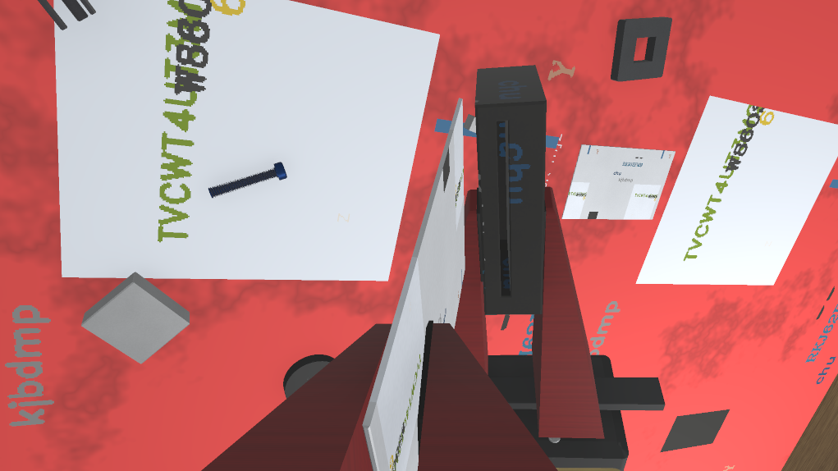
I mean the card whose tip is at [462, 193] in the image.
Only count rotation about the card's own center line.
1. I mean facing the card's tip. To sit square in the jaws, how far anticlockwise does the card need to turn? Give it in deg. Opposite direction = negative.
+1
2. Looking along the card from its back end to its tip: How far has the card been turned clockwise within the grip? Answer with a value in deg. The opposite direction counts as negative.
-1
